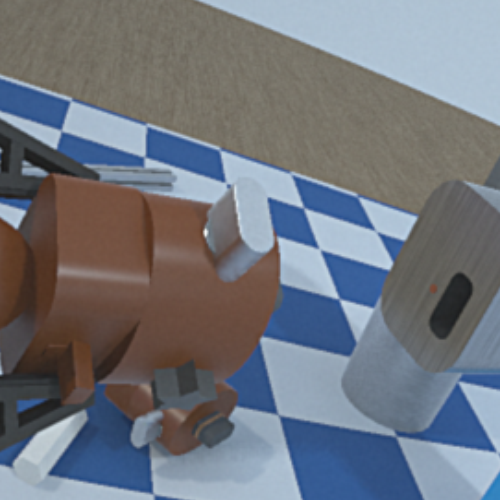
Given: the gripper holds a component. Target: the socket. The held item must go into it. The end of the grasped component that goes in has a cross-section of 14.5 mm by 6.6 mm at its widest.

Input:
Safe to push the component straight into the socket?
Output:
No. Twist the component 30 degrees counterclockwise, as seen from its rear end. Move the component 3 mm toward the top of the picture and 1 mm to the near side. Then push it straight in.

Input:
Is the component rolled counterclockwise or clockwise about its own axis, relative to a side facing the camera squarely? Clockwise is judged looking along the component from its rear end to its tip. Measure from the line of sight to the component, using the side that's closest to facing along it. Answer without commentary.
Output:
Counterclockwise

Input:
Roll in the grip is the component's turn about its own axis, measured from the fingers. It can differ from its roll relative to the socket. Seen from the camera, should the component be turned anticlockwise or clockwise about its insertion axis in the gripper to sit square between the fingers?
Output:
Clockwise

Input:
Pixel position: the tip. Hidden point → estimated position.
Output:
(260, 303)

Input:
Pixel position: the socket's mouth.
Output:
(450, 306)

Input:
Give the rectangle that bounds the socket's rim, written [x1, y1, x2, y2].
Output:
[429, 272, 473, 339]

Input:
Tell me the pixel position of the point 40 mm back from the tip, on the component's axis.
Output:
(36, 282)

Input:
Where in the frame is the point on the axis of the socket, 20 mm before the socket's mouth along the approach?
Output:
(377, 299)

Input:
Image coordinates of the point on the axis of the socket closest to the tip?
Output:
(264, 287)

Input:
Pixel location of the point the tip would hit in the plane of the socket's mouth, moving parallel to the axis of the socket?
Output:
(446, 319)

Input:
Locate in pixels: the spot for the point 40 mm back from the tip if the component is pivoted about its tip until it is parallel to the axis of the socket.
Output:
(36, 282)
